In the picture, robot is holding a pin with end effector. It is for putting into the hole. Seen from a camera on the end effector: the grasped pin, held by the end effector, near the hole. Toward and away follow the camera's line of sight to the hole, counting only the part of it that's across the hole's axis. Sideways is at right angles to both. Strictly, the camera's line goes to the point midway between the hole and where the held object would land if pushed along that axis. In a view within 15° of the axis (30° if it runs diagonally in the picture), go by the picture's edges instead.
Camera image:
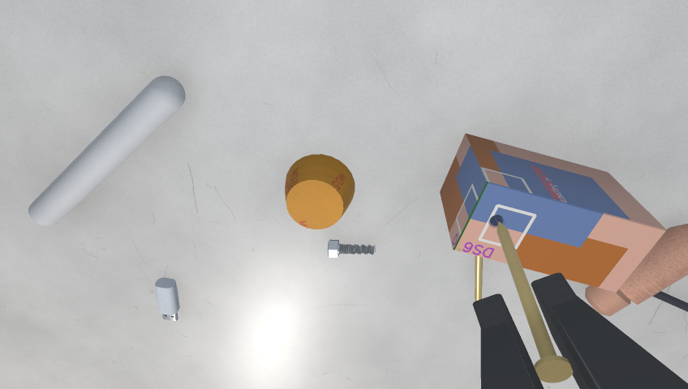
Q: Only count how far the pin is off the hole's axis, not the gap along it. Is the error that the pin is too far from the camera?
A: No
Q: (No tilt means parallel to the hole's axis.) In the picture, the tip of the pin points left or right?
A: right
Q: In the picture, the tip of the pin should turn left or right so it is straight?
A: left
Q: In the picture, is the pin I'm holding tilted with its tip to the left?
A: No
